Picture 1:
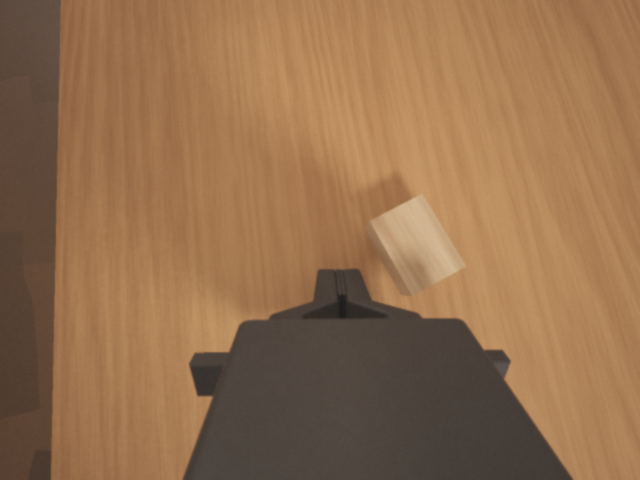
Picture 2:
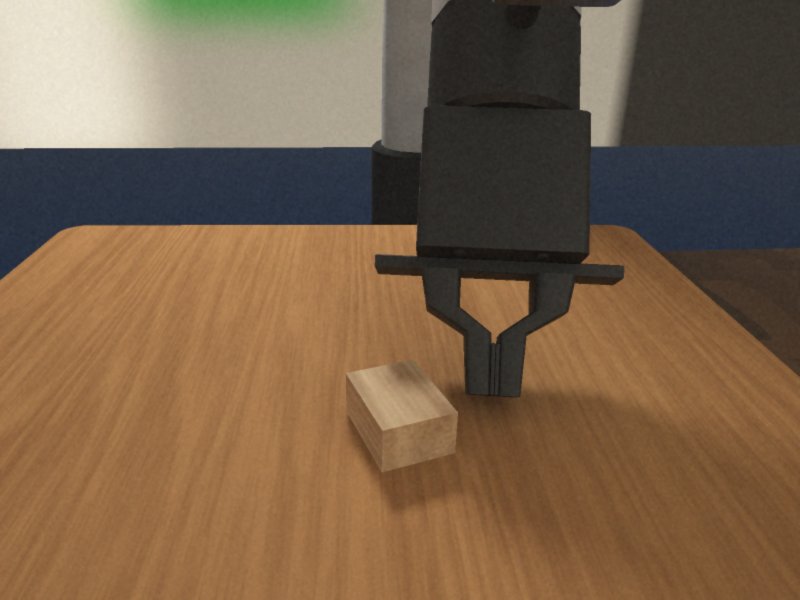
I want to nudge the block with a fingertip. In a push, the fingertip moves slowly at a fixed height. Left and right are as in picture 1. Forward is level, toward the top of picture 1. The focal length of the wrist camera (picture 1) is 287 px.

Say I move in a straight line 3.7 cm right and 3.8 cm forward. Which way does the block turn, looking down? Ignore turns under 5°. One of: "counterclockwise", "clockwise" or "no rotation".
clockwise
